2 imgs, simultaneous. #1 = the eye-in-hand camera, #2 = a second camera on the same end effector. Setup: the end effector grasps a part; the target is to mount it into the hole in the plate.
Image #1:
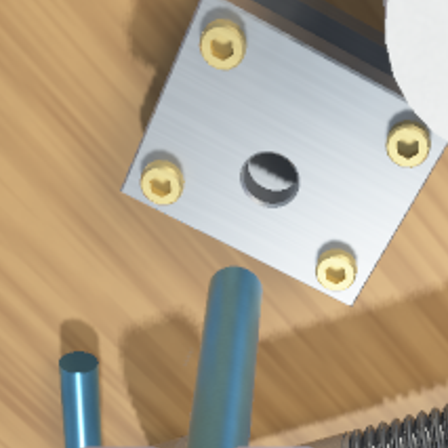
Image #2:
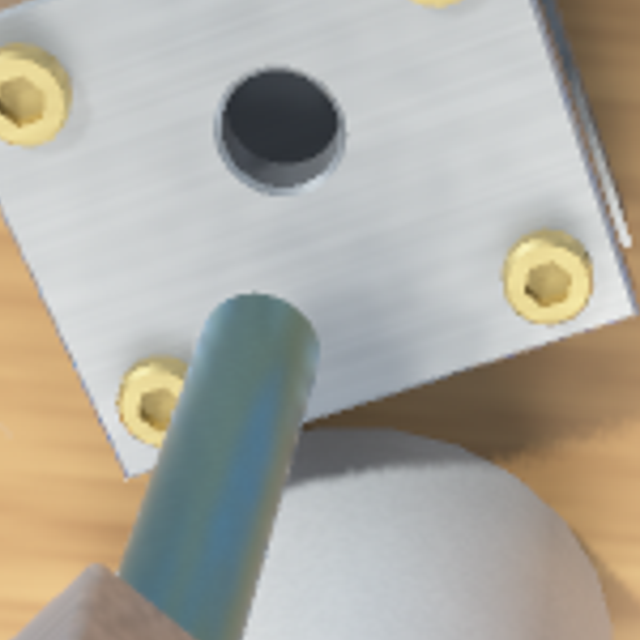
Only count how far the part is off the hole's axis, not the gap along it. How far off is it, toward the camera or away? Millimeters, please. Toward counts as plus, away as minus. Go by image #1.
+0.9 mm
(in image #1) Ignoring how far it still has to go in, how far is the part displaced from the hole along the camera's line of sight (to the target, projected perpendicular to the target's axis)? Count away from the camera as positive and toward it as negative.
-0.9 mm
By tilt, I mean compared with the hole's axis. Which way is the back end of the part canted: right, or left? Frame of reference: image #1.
It's canted right.
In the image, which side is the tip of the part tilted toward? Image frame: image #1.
Left
